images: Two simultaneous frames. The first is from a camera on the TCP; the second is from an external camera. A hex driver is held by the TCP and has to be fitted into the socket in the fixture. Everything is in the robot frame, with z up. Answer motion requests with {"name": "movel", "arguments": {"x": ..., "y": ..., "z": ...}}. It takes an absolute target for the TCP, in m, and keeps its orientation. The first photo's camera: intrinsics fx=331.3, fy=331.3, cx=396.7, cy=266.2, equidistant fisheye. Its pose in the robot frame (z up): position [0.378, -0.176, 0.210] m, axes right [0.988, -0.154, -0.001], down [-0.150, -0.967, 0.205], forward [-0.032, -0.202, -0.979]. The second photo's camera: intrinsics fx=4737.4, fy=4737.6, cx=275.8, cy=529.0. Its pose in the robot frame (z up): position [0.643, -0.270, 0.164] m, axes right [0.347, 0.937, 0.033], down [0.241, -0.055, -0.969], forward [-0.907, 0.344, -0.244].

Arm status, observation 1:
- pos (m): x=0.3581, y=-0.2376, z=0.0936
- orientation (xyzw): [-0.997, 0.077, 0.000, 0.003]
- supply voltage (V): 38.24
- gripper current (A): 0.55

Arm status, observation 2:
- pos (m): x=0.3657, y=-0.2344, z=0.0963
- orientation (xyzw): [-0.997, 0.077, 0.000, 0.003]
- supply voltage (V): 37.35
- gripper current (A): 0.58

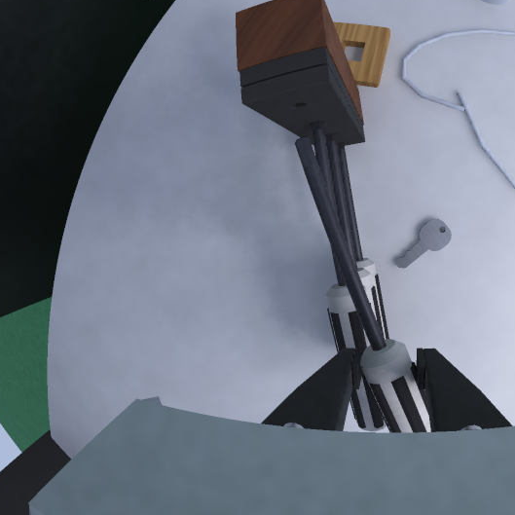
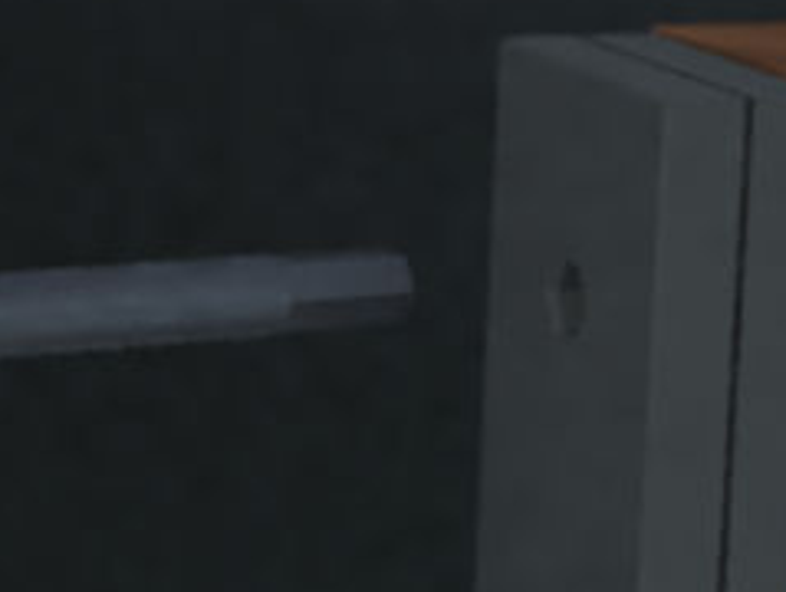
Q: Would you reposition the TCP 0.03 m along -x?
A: {"name": "movel", "arguments": {"x": 0.3357, "y": -0.2344, "z": 0.0963}}
